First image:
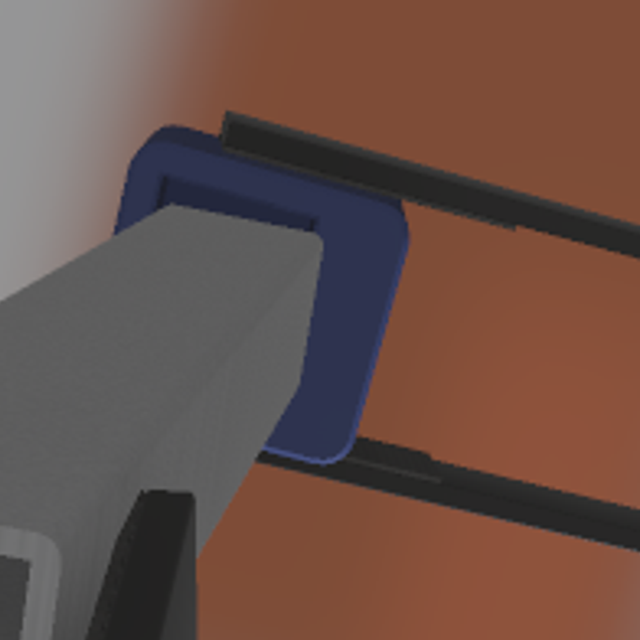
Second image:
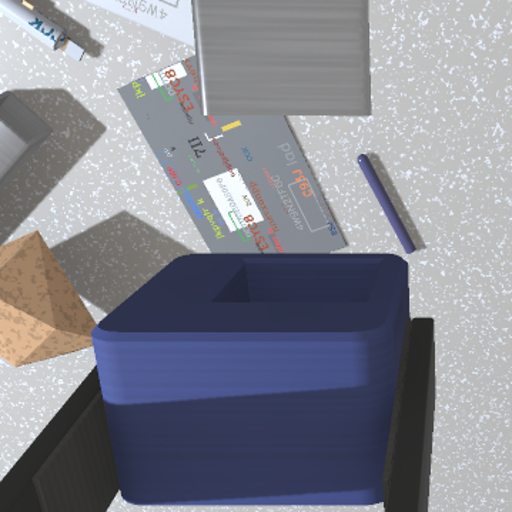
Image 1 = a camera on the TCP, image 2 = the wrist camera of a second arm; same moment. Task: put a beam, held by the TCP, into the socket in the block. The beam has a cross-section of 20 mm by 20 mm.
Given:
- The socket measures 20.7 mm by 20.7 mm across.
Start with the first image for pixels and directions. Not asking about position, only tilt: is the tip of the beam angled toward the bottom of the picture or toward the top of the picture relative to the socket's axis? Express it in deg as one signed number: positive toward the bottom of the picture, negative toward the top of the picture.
1.9
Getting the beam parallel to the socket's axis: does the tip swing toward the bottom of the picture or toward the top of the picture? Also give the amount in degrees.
1.9° up
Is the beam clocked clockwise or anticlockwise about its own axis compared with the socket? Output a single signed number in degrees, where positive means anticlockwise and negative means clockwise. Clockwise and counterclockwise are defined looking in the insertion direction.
5.1
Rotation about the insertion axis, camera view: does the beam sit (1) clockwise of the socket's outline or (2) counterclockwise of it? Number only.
2
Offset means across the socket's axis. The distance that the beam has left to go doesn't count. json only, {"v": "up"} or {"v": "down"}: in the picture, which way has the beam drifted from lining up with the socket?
{"v": "up"}
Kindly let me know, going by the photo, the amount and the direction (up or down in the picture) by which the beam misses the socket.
Up, 0.6 mm
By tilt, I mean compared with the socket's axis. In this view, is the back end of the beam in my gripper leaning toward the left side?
Yes
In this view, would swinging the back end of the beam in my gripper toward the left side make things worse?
Yes
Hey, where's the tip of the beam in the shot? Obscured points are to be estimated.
(230, 300)
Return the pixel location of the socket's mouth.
(220, 274)
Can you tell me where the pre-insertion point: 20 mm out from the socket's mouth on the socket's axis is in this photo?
(212, 301)
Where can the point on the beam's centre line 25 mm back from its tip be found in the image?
(198, 333)
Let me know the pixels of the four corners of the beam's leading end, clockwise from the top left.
(162, 202), (325, 235), (297, 395), (138, 363)
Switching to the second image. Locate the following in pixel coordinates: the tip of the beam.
(293, 115)
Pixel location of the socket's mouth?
(300, 278)
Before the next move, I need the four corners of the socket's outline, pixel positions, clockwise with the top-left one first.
(245, 259), (379, 259), (364, 300), (207, 300)
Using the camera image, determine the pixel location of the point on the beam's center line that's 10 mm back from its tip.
(288, 32)
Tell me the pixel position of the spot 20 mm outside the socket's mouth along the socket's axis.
(288, 133)
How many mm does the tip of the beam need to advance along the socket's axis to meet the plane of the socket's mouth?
22.6 mm
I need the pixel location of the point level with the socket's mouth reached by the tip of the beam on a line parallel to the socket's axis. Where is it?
(306, 282)
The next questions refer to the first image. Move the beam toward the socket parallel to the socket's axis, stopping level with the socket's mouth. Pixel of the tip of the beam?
(238, 269)
